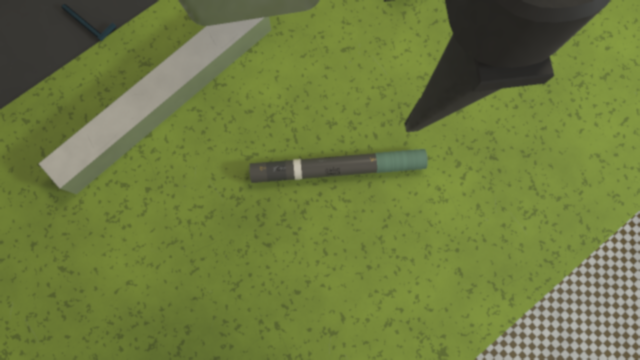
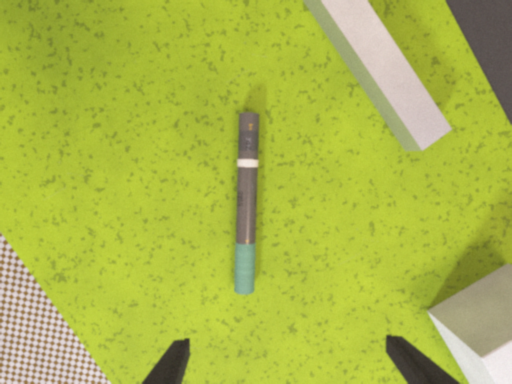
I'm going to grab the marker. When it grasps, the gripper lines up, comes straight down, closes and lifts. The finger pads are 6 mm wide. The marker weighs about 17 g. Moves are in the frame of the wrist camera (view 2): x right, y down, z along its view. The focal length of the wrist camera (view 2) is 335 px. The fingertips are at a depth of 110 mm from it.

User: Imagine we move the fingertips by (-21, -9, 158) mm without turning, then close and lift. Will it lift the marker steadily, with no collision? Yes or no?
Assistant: Yes

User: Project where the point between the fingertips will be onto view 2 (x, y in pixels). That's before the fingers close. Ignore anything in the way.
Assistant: (243, 243)

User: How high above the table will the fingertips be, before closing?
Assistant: 7 mm

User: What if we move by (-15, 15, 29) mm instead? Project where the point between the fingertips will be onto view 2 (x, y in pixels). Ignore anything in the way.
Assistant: (245, 349)

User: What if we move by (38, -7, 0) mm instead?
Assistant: (405, 324)

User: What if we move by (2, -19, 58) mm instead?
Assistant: (280, 254)
